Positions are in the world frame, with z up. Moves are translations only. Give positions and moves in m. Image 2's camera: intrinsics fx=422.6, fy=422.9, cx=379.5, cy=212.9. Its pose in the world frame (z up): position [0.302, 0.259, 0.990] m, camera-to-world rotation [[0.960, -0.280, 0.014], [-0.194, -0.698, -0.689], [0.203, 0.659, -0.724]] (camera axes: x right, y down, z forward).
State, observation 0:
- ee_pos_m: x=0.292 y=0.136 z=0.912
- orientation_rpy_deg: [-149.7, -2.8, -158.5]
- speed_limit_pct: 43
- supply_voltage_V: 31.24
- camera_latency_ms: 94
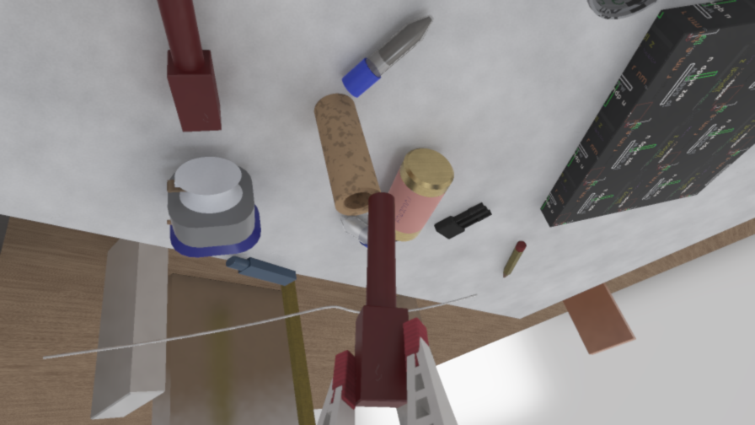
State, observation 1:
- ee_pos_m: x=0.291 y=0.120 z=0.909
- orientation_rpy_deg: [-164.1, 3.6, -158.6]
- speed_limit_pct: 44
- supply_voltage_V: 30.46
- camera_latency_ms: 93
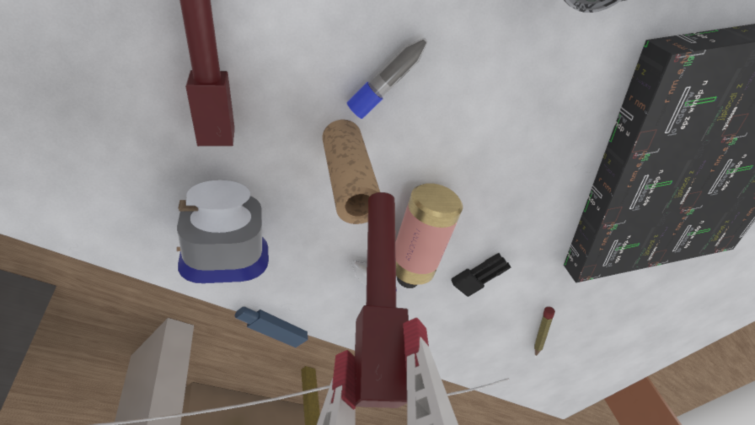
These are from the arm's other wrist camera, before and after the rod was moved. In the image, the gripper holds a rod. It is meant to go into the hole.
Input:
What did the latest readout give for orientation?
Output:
[-164.1, 3.6, -158.6]

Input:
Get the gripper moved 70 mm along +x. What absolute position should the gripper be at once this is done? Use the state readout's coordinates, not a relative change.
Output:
x=0.361 y=0.120 z=0.909

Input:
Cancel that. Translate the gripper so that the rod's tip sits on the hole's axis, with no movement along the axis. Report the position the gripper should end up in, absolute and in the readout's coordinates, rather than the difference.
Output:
x=0.281 y=0.115 z=0.909
